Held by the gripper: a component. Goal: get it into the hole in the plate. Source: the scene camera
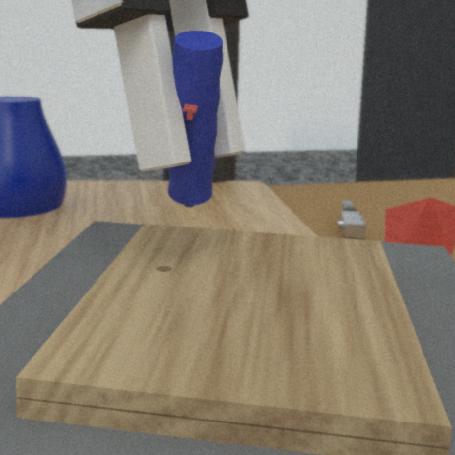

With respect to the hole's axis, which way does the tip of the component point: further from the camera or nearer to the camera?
Further

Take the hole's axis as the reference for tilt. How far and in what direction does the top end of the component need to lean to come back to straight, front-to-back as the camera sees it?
24° away from the camera

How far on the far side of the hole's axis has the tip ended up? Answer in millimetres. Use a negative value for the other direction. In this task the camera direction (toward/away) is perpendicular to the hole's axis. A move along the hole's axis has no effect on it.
-5.3
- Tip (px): (189, 203)
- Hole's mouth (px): (164, 268)
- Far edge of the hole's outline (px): (164, 265)
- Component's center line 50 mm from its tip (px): (198, 53)
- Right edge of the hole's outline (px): (172, 268)
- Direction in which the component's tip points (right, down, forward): [-0.05, 0.84, 0.54]
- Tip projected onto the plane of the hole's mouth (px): (187, 275)
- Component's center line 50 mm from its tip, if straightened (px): (194, 35)
